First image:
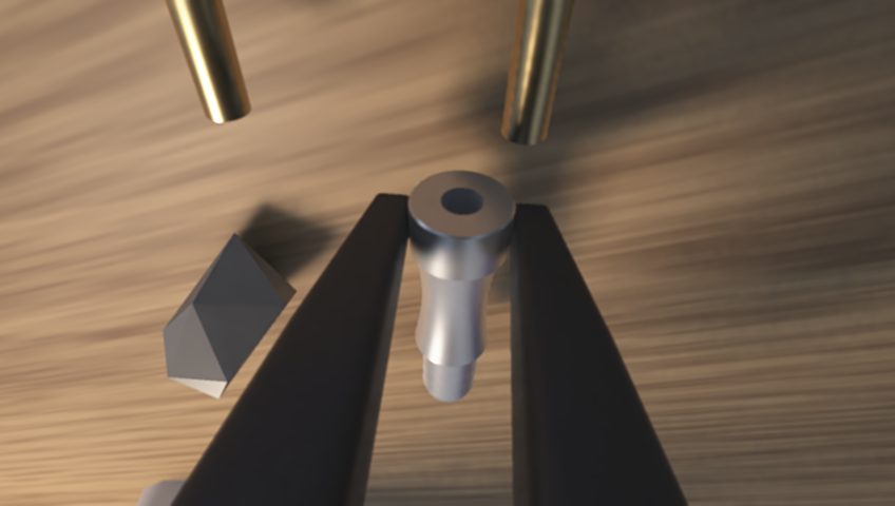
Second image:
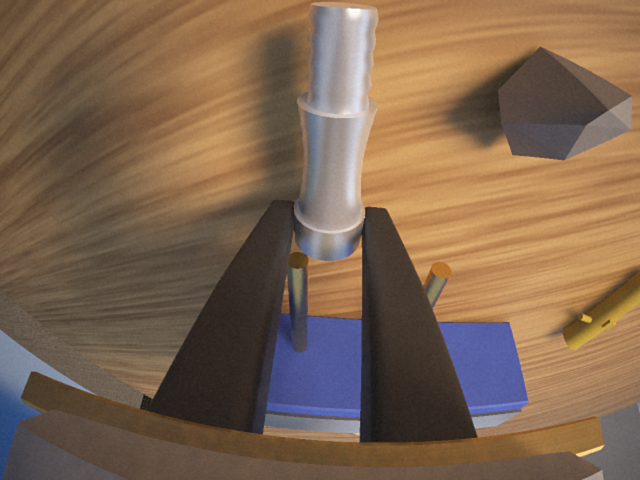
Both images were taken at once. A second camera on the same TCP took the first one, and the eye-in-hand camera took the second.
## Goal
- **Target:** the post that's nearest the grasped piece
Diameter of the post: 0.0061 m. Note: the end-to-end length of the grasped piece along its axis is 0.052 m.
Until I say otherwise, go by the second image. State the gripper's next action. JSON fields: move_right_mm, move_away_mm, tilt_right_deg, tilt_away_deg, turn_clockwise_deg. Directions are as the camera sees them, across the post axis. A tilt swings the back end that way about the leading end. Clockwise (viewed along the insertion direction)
{"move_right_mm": -7.5, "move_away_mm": 2.1, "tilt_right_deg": 0, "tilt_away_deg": 0, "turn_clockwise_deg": 0}
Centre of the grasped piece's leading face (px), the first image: [462, 201]
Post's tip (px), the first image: [523, 132]
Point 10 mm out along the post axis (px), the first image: [513, 190]
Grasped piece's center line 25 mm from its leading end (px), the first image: [454, 305]
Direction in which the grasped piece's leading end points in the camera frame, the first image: [0.04, -0.70, -0.71]
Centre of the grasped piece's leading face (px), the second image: [327, 236]
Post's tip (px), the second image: [297, 260]
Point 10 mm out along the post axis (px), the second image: [297, 233]
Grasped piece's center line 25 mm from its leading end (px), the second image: [334, 146]
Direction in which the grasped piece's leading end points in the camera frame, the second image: [-0.04, 0.70, 0.71]
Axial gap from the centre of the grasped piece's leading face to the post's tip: 11.4 mm
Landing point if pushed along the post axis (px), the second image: [325, 266]
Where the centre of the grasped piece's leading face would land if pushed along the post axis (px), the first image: [467, 134]
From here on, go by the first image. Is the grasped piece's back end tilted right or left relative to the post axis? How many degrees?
0°
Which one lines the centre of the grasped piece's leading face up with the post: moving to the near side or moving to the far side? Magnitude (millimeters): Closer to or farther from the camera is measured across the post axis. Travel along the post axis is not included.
2.1 mm to the far side
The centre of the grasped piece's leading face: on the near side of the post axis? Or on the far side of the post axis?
Near side
